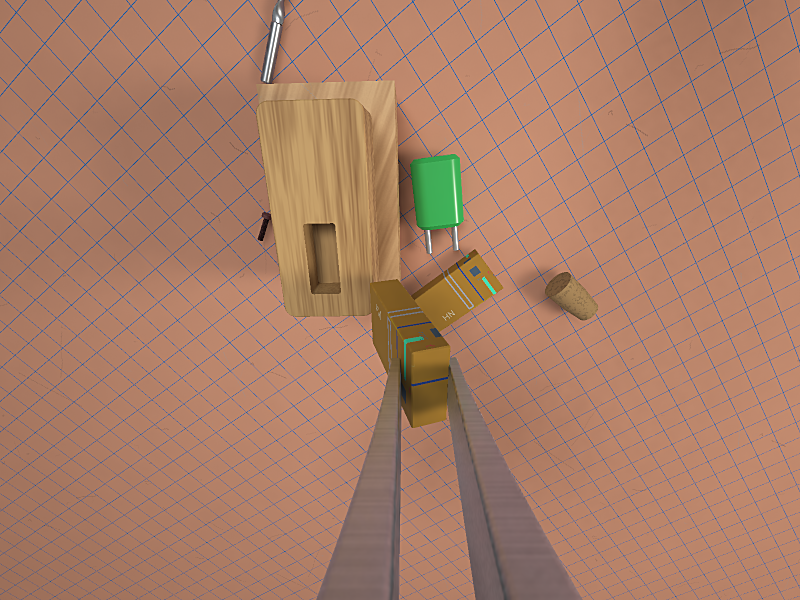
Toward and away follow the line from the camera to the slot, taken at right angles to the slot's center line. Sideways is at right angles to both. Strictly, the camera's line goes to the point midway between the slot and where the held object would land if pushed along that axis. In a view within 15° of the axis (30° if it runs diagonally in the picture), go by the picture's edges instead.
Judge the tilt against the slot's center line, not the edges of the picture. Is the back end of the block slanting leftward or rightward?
It slants rightward.

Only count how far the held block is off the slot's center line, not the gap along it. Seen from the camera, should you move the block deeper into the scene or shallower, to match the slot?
Shallower

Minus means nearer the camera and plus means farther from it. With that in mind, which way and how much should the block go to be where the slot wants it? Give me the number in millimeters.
-12.9 mm

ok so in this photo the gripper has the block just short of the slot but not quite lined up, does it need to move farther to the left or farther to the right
farther to the left
